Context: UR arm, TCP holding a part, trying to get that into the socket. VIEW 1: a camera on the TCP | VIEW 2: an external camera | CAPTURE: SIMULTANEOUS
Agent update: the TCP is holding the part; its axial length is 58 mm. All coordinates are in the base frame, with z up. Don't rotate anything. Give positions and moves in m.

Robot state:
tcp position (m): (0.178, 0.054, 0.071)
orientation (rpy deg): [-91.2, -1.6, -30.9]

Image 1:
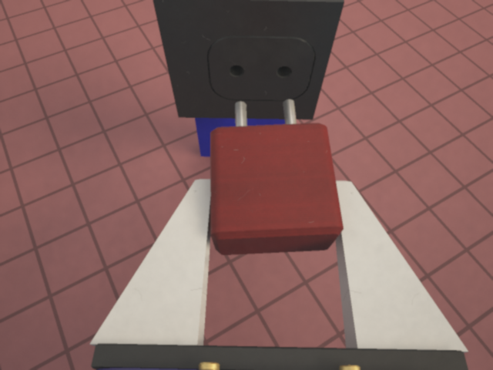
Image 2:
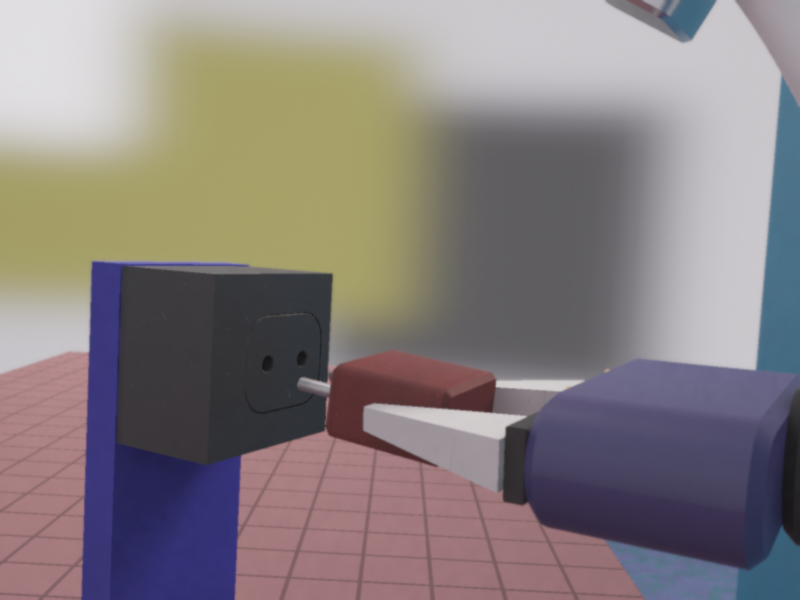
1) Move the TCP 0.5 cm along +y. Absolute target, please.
(0.178, 0.059, 0.071)
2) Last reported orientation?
[-91.2, -1.6, -30.9]
